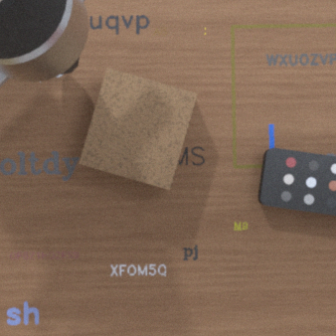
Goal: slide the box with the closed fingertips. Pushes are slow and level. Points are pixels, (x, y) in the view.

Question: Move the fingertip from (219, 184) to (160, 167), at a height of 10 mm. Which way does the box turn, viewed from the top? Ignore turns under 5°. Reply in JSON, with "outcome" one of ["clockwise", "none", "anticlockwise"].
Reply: {"outcome": "clockwise"}
